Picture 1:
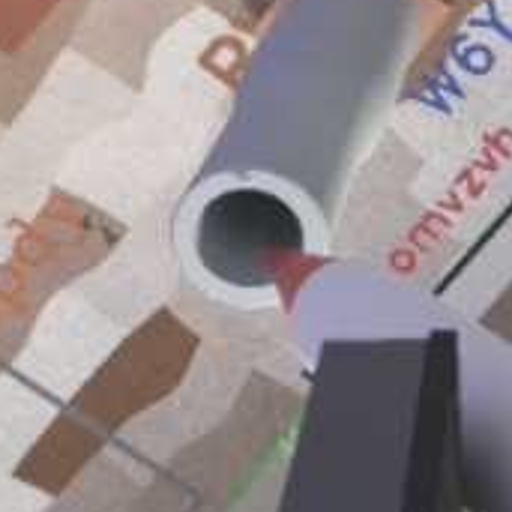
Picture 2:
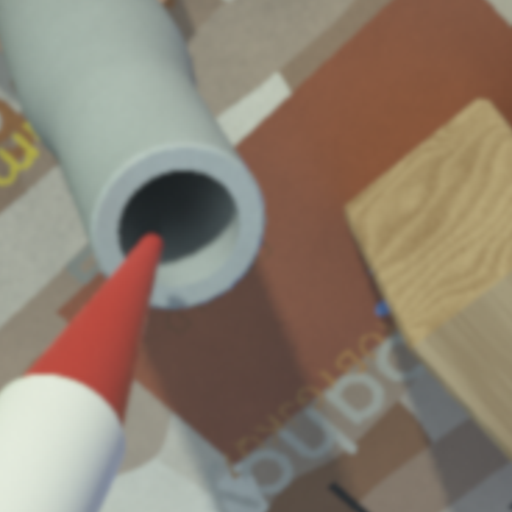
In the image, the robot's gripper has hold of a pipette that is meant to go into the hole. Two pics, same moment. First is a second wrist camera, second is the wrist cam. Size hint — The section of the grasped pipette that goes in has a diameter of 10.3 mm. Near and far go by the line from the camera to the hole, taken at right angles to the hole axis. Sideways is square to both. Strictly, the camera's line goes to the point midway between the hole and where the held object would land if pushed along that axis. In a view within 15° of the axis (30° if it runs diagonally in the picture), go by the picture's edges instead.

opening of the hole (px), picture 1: (249, 238)
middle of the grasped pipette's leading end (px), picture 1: (273, 256)
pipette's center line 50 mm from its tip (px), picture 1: (414, 366)
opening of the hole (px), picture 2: (178, 228)
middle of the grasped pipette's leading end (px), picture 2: (152, 244)
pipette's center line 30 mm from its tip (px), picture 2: (61, 425)
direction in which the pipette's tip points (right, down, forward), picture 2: [0.31, -0.59, 0.74]
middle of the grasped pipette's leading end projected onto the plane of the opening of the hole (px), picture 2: (144, 226)
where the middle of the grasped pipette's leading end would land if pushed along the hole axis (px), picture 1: (280, 239)
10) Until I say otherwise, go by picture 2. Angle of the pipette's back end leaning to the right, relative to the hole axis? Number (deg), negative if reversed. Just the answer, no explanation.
-25.6
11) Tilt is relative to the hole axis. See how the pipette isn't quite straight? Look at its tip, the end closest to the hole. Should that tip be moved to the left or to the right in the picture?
Left
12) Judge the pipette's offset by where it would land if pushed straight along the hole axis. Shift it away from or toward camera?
Away
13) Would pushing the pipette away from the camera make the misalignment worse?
No
